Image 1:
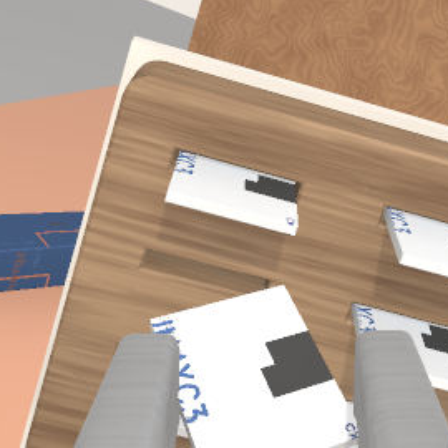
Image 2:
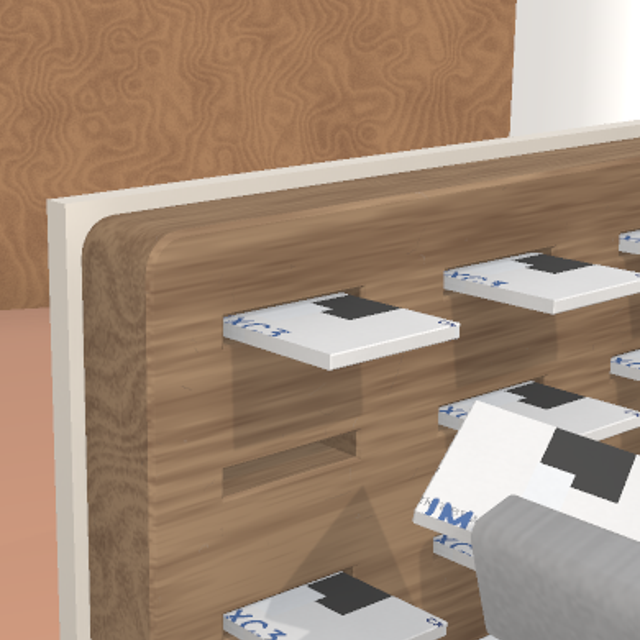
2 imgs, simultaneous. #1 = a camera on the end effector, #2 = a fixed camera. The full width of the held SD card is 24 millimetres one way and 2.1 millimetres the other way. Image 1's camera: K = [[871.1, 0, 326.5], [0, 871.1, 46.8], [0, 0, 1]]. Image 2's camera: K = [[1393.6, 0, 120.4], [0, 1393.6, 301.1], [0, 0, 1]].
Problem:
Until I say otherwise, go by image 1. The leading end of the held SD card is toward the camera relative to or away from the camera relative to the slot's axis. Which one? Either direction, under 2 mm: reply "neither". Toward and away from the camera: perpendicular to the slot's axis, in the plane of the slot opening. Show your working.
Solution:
Image 1: leading end at (218, 305), slot at (205, 275)
Image 2: leading end at (444, 458), slot at (294, 464)
Let g be the gap along the axis, d the offset away from image 1's camera, and s the offset to the right in image 1
s ≈ 3.1 mm
In image 1 it looks 4.6 mm out along the axis: 0.44 g + 0.9 d - 0.02 s = 4.6
In image 2 it looks 17.5 mm out along the axis: 0.73 g + 0.42 d + 0.54 s = 17.5
Solving: g = 26.0 mm, d = -7.5 mm
Answer: toward
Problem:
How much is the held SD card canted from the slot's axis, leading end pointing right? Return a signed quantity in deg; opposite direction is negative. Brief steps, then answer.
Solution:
Leading end at (218, 305)
20 mm back along its center line: (259, 398)
If it were straight, that would be at (210, 369)
The difference has a component of 53.6 px right
At about 6.56 px/mm, that's 53.6 / 6.56 = 8.2 mm
Its tail end leans asin(8.2 / 20) = 24° that way, so its leading end points left
Answer: -24
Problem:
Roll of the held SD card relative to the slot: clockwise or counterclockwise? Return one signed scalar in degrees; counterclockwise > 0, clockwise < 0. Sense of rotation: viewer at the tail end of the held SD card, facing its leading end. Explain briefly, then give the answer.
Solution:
Across its leading end, its midline runs from (150, 322) to (282, 288)
Matched to the slot, that would run from (152, 308) to (279, 302)
So it's rolled about 16° counterclockwise
Answer: +16
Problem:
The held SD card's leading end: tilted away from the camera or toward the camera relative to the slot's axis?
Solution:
toward
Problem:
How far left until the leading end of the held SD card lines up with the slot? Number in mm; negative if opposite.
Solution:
+3.1
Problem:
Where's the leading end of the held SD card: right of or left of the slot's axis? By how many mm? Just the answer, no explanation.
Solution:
right, 3.1 mm
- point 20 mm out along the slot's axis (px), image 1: (197, 325)
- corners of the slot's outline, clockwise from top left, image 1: (146, 250), (269, 282), (264, 299), (141, 268)
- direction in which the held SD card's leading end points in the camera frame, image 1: [-0.41, -0.50, 0.76]
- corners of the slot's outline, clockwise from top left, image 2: (225, 471), (359, 432), (358, 457), (225, 498)
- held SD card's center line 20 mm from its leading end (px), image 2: (600, 514)
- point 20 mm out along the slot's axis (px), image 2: (397, 506)
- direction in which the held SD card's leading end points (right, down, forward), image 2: [-0.87, -0.30, 0.39]
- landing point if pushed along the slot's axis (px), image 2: (305, 408)
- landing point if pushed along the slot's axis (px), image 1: (226, 242)
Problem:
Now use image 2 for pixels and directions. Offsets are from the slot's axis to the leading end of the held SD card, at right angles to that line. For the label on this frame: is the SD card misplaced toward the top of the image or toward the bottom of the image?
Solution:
Top
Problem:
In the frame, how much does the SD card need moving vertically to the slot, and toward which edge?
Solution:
8.1 mm, toward the bottom edge
